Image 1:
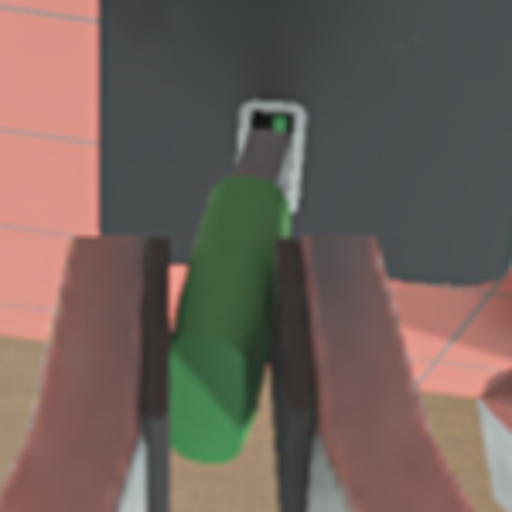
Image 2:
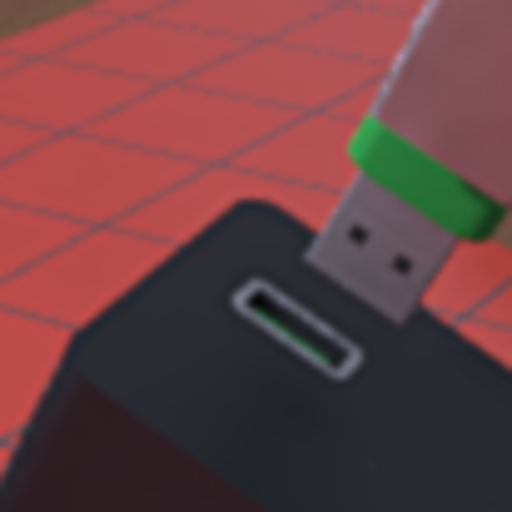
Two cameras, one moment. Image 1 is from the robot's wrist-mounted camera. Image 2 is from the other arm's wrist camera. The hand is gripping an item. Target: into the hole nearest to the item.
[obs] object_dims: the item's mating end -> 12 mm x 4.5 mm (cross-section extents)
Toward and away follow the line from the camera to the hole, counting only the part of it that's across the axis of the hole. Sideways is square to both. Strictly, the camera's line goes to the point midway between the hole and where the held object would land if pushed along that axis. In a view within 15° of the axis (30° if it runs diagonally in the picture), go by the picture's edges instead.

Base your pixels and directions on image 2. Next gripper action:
Swing the item's tail end 6.7° closer to the camera, pivoting on its tip. Move the item 3.2 mm left. Then slide it straight in.
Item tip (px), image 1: (268, 179)
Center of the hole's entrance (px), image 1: (269, 159)
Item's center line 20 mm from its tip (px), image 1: (235, 295)
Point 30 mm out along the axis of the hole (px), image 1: (258, 335)
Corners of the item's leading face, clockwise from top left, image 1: (248, 126), (292, 131), (287, 229), (244, 224)
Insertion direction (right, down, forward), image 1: [0.08, -0.62, 0.78]
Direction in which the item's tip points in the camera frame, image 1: [0.20, -0.61, 0.77]
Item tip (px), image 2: (358, 286)
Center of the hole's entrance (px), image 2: (297, 328)
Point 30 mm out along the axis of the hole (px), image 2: (431, 107)
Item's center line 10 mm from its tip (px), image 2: (407, 210)
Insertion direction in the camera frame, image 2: [-0.41, 0.68, 0.61]
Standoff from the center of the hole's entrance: 8.5 mm
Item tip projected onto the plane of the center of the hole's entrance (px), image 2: (322, 346)
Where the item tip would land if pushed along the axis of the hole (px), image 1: (271, 134)
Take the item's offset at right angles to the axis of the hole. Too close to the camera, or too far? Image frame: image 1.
Too close.
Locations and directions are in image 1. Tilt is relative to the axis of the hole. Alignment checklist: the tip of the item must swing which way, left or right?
left
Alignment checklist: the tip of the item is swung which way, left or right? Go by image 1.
right
